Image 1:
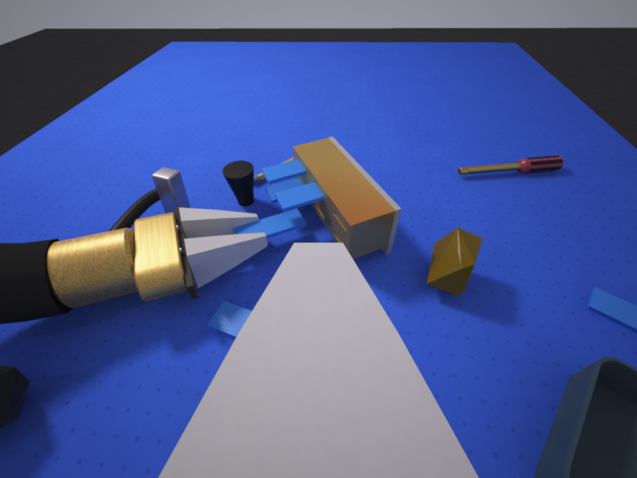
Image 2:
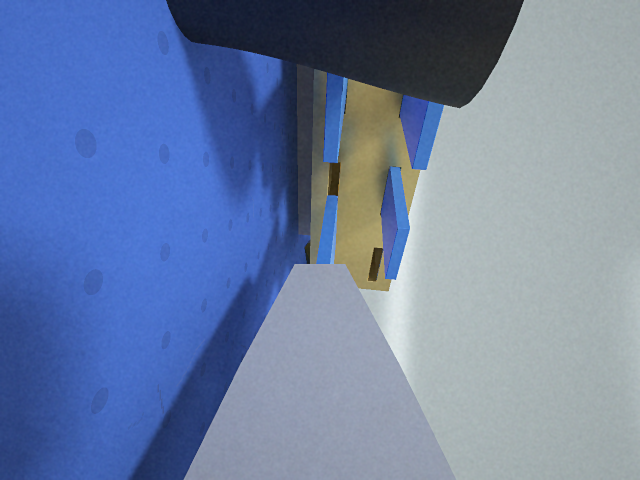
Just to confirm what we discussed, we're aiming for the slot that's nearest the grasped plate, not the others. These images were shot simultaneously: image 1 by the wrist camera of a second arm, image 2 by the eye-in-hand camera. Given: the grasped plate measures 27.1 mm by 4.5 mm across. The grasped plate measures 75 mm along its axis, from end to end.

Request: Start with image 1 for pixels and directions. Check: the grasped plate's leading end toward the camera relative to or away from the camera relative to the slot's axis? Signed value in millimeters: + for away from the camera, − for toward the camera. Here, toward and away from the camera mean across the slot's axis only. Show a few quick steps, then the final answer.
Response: Image 1: tip at [301, 216], slot at [319, 210]
Image 2: tip at [331, 221], slot at [333, 187]
Let g be the gap along the axis, d the offset away from image 1's camera, and s the offset downward in image 1
s ≈ 1.3 mm
In image 1 it looks 20.8 mm out along the axis: 0.96 g + 0.29 d = 20.8
In image 2 it looks 1.3 mm across the axis (right is positive): -0.74 d - 0.68 s = 1.3
Solving: g = 22.6 mm, d = -3.0 mm
Answer: -3.0
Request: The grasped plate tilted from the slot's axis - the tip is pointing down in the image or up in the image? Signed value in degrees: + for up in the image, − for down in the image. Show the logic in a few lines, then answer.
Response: Tip at [301, 216]
50 mm back along its center line: [258, 230]
If it were straight, that would be at [258, 230]
The difference has a component of 0.0 px up in the image
At about 0.94 px/mm, that's 0.0 / 0.94 = 0.0 mm
Its back end leans asin(0.0 / 50) = 0° that way
Answer: 0
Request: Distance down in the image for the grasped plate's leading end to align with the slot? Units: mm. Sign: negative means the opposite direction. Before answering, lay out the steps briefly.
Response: Tip at [301, 216], slot at [319, 210]
Gap along the axis ≈ 22.6 mm
Pushed straight in, it lands at [320, 211]
Its miss has a component of 1.2 px down in the image
Scale that way ≈ 0.88 px/mm
Offset = 1.2 / 0.88 = 1.4 mm
Answer: -1.4
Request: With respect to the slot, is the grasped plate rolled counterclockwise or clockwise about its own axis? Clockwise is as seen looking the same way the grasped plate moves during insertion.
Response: counterclockwise
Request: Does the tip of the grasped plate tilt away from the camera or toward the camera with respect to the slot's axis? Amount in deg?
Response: 0 deg
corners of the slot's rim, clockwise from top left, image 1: [314, 201], [324, 216], [324, 219], [314, 204]
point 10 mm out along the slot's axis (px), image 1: [311, 212]
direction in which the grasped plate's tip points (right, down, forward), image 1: [0.92, -0.31, 0.26]
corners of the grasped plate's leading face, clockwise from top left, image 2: [327, 195], [337, 195], [335, 244], [326, 243]
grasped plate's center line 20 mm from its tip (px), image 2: [327, 251]
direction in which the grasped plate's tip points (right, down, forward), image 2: [0.10, -0.65, 0.75]
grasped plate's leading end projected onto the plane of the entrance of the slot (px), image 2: [335, 193]
